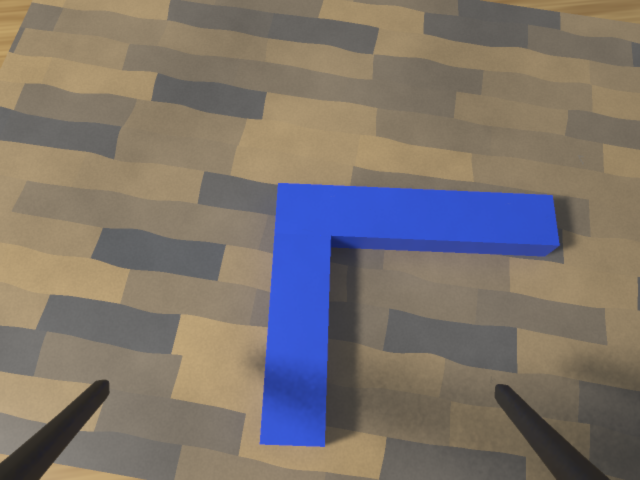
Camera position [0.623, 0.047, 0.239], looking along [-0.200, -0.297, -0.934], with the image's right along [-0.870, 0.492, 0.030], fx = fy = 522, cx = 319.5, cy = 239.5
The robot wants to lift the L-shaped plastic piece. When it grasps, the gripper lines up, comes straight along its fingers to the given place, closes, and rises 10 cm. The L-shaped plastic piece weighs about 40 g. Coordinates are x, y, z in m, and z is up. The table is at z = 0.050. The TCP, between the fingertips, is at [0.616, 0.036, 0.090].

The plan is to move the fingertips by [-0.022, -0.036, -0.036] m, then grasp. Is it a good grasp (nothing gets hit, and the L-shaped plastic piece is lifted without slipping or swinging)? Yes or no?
Yes

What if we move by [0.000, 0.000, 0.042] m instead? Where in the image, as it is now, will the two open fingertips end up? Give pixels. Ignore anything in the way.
[37, 368] and [564, 374]

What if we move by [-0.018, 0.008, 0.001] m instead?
[182, 377] and [565, 382]
